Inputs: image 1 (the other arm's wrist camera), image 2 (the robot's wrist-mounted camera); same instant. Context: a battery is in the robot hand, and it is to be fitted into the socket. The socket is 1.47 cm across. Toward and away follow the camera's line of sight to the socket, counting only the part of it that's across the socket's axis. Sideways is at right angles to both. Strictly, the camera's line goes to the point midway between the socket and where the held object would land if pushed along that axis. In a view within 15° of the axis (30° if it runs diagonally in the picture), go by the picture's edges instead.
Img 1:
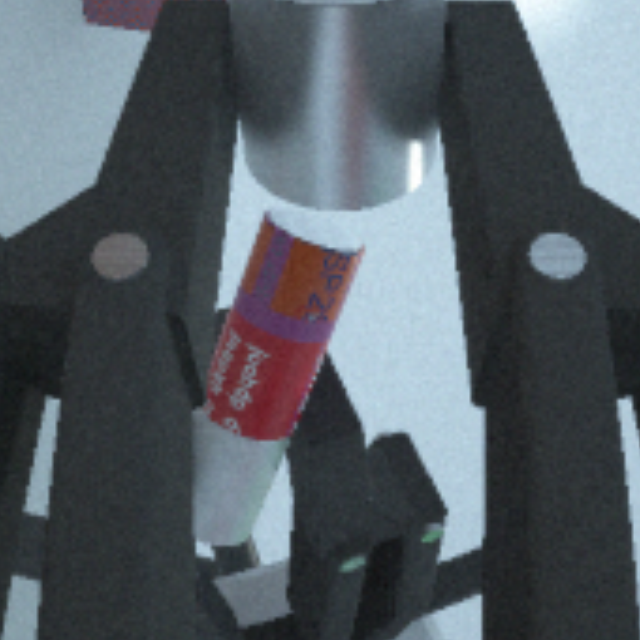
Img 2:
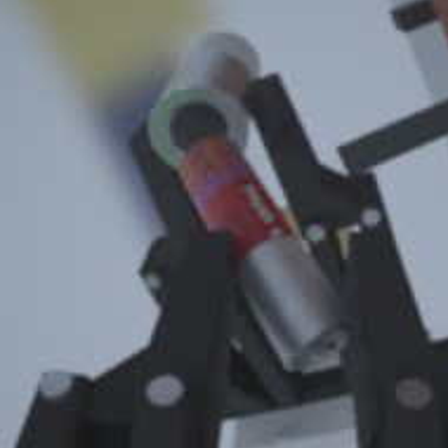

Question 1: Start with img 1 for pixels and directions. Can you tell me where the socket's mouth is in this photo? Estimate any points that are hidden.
(340, 147)
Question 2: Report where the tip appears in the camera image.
(315, 229)
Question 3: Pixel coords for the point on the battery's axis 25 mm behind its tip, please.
(257, 386)
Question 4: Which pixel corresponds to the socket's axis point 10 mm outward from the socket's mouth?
(340, 204)
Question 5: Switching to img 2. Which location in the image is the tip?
(208, 160)
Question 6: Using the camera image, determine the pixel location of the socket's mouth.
(198, 132)
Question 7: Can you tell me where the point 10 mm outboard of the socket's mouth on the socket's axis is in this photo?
(191, 151)
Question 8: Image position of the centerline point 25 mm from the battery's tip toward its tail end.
(258, 243)
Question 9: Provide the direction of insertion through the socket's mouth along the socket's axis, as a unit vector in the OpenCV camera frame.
[0.02, -0.62, 0.78]
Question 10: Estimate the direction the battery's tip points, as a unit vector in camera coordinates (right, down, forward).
[-0.47, -0.75, 0.47]
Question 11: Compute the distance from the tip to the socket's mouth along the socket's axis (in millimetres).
11.9 mm
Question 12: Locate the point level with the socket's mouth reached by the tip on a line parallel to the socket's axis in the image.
(215, 137)
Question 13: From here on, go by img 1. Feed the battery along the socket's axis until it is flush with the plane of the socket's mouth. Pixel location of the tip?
(312, 161)
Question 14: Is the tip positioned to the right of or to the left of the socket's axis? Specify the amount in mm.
left, 3.4 mm
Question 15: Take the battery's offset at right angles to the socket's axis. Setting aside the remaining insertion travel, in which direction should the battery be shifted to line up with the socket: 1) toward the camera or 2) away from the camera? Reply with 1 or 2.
2
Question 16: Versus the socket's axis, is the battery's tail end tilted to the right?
no
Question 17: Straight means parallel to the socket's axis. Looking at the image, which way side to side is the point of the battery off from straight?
Right
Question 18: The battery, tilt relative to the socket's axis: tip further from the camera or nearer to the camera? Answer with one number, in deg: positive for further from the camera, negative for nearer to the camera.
28
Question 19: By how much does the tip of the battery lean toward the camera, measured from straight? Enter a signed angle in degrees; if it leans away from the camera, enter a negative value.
-28°
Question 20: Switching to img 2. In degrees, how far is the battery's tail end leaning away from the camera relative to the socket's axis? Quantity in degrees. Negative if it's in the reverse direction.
8
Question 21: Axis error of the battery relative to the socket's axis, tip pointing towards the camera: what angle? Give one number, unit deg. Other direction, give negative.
8
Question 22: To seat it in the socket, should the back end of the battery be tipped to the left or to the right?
left
